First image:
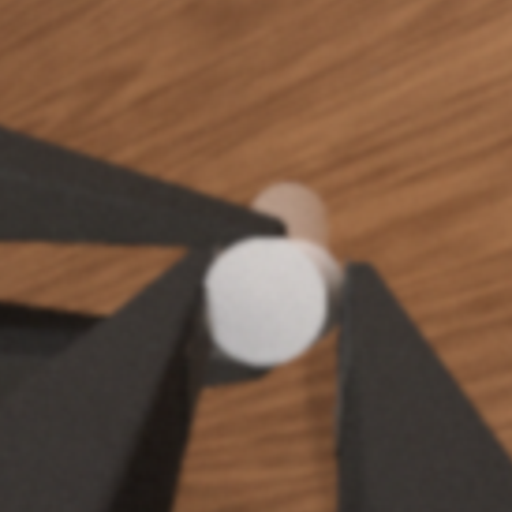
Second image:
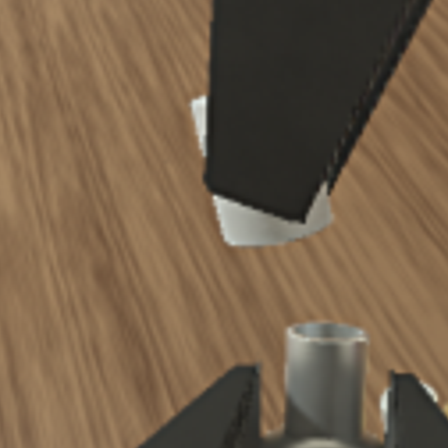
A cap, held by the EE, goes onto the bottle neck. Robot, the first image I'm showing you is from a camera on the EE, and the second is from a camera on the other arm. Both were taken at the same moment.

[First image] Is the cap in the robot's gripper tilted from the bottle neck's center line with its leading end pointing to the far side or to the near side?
far side

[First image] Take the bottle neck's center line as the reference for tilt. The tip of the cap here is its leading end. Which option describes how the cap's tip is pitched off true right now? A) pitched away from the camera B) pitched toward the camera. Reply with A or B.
A

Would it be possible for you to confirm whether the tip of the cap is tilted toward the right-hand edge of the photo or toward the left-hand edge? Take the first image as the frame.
It is tilted toward the right-hand edge.

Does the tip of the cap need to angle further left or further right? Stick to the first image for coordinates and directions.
Further left

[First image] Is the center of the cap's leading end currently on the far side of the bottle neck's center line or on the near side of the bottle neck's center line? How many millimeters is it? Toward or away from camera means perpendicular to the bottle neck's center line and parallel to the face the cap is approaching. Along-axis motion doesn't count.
near side, 9 mm

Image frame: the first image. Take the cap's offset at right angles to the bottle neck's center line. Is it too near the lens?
Yes
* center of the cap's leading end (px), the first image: [293, 294]
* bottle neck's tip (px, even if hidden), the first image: [268, 317]
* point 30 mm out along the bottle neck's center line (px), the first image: [254, 383]
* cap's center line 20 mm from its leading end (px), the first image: [263, 301]
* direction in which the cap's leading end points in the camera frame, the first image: [0.10, 0.02, 0.99]
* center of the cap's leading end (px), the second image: [279, 229]
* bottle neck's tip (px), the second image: [328, 331]
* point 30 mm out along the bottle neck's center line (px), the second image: [338, 126]
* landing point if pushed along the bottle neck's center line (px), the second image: [276, 320]
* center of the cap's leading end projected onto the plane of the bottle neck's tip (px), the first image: [296, 271]

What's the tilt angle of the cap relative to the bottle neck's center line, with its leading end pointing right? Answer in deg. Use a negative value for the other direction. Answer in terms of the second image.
+14

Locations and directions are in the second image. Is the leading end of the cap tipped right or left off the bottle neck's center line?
right

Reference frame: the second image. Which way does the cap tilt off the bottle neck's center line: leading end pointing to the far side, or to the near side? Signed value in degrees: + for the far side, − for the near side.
+9

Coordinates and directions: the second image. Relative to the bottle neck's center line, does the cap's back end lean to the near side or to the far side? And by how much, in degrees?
near side, 9 degrees

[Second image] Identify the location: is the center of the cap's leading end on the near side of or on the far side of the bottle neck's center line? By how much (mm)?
far side, 5 mm

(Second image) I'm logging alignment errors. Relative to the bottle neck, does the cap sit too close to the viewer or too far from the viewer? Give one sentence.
It sits too far from the viewer.
